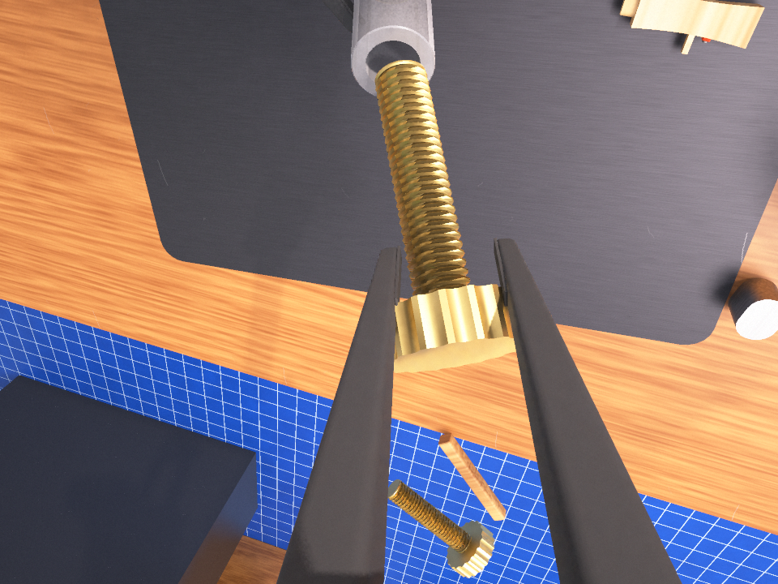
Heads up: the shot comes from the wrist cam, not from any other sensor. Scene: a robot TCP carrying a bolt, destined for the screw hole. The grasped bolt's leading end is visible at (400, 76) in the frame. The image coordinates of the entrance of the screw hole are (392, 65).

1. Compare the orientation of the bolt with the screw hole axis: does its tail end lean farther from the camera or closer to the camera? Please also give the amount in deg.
Farther, 16°
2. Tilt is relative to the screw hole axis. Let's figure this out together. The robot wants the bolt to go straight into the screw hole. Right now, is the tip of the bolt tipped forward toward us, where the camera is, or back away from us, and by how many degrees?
Forward toward us, 16 degrees.
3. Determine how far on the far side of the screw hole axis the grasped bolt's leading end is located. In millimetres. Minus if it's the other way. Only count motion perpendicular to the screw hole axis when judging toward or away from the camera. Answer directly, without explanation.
1.5
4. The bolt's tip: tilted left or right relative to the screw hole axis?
Left
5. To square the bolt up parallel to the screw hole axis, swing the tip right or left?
Right
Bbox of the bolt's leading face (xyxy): [376, 59, 424, 92]
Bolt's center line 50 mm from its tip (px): (430, 231)
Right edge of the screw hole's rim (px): (420, 65)
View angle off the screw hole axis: 36°
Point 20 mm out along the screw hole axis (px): (393, 111)
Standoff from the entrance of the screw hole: 3.3 mm
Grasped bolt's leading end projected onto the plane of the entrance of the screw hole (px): (400, 69)
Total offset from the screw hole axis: 2.6 mm
